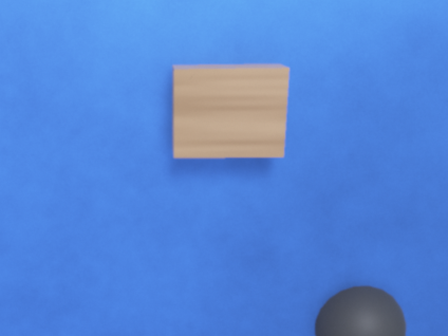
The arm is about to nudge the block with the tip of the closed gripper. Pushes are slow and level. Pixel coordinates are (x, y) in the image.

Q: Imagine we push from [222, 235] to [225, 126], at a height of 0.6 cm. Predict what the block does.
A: It slides along with almost no turn.
